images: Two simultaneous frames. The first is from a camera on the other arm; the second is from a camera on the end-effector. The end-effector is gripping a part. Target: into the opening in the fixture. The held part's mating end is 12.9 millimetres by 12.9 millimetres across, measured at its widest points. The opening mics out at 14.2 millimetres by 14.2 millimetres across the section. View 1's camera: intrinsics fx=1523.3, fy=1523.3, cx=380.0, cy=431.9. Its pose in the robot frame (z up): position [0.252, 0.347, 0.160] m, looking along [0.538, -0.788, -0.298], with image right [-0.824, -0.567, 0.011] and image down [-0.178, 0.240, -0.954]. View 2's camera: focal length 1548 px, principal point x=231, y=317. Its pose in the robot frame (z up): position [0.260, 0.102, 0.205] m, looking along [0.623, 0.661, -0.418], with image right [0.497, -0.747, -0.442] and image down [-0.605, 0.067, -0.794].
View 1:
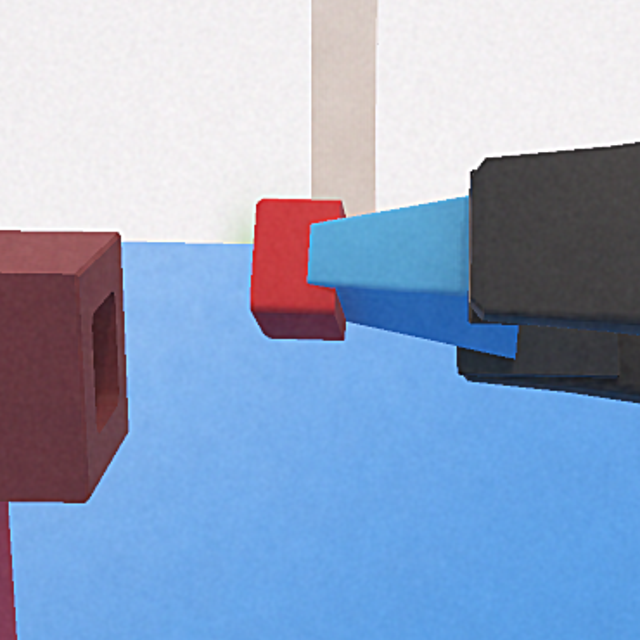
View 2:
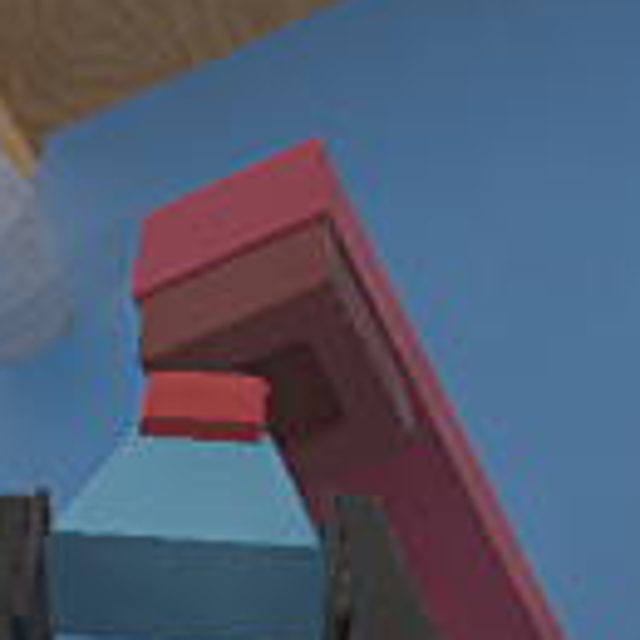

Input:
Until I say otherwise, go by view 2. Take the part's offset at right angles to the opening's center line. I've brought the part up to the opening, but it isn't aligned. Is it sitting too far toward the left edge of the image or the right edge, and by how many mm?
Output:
The left edge, 8.3 mm

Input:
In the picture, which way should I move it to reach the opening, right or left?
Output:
right

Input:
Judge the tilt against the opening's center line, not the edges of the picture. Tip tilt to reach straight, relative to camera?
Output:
2° away from the camera.

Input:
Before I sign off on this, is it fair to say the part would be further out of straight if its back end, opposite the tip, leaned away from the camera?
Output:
Yes

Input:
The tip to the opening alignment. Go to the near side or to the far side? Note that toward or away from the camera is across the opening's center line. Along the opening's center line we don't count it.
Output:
Far side

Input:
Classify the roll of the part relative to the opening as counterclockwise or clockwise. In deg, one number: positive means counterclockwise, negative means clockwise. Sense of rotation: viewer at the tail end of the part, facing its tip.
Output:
-28

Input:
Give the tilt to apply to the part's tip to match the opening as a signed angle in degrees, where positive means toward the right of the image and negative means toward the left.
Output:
-3°

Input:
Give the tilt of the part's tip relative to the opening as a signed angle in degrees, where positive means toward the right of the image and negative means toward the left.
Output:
+3°
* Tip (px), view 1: x=260, y=269
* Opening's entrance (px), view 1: x=106, y=361
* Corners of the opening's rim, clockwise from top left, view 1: x=114, y=288, x=119, y=402, x=97, y=437, x=91, y=315
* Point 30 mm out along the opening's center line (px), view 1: x=364, y=365
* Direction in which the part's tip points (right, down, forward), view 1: [-1.00, -0.04, 0.07]
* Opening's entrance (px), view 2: x=278, y=404
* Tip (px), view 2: x=206, y=421
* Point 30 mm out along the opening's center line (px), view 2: x=285, y=552
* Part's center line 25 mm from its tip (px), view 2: x=187, y=567
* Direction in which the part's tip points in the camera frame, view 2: [0.06, -0.49, 0.87]
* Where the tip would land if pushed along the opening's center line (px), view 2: x=208, y=340
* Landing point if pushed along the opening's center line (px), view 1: x=95, y=267
